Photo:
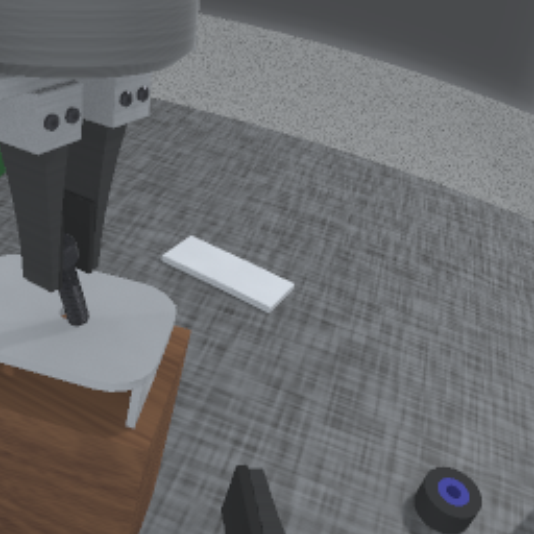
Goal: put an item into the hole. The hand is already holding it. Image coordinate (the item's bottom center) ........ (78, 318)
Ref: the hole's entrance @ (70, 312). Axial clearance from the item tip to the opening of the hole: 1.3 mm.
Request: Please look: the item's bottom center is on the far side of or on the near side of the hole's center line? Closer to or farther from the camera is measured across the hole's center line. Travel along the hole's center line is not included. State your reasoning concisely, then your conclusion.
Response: Bottom at (78, 318), hole at (70, 312)
Gap along the axis ≈ 1.3 mm
Pushed straight in, it lands at (78, 321)
Its miss has a component of 8.2 px to the near side
Scale that way ≈ 1.68 px/mm
Offset = 8.2 / 1.68 = 4.9 mm
Answer: Near side
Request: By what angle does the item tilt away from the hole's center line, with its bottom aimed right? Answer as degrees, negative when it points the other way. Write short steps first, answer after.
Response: Bottom at (78, 318)
20 mm back along its center line: (66, 276)
If it were straight, that would be at (83, 271)
The difference has a component of 16.8 px left
At about 2.98 px/mm, that's 16.8 / 2.98 = 5.6 mm
Its tail end leans asin(5.6 / 20) = 16° that way, so its bottom points right
Answer: 16
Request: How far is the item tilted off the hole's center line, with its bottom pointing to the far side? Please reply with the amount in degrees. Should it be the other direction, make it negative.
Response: 7
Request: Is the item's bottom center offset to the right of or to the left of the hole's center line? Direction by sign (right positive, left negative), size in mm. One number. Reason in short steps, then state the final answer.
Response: Bottom at (78, 318), hole at (70, 312)
Gap along the axis ≈ 1.3 mm
Pushed straight in, it lands at (78, 321)
Its miss has a component of 8.8 px right
Scale that way ≈ 2.8 px/mm
Offset = 8.8 / 2.8 = 3.1 mm
Answer: 3.1
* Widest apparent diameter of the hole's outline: 23 px
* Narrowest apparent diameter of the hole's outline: 14 px
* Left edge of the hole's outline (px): (59, 311)
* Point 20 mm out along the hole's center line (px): (74, 266)
